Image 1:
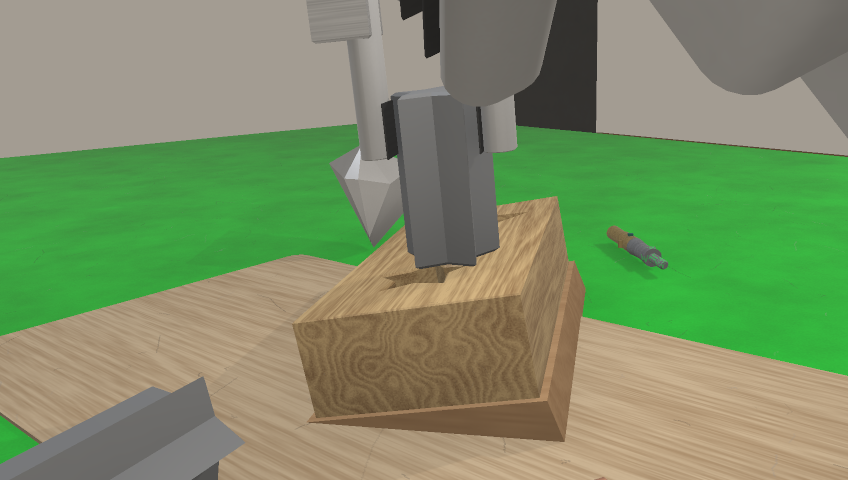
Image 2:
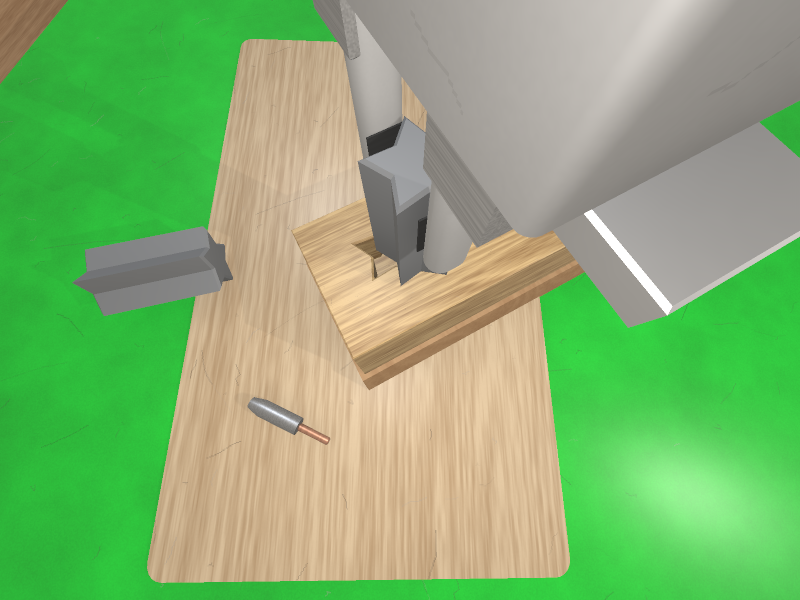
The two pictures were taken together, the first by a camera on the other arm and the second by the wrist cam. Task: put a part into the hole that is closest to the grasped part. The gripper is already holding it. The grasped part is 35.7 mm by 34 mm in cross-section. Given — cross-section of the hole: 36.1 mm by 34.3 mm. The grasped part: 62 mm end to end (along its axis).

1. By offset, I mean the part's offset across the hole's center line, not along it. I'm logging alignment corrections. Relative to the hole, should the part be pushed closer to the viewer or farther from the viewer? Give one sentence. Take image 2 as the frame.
It should be pushed farther from the viewer.
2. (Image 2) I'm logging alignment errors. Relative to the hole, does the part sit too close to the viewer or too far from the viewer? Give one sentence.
It sits too close to the viewer.
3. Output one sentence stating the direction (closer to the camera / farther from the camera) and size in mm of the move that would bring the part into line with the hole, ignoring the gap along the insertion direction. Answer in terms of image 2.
Move it 6 mm farther from the camera.
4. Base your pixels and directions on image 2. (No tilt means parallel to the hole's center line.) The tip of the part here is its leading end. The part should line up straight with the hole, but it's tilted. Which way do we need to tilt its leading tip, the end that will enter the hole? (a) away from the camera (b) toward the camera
b
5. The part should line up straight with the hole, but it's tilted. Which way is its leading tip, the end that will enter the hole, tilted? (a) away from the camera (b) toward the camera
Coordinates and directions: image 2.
a
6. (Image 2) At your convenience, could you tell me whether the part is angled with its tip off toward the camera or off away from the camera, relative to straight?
Away
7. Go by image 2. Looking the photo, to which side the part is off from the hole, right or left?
Right
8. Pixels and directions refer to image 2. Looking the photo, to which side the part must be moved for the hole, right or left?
Left
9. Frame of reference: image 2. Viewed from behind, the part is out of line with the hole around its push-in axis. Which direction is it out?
Counterclockwise
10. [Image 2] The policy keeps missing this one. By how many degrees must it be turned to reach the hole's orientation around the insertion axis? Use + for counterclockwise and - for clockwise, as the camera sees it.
-3.8°
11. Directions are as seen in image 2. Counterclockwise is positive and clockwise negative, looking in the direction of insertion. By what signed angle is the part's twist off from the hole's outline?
+3.8°
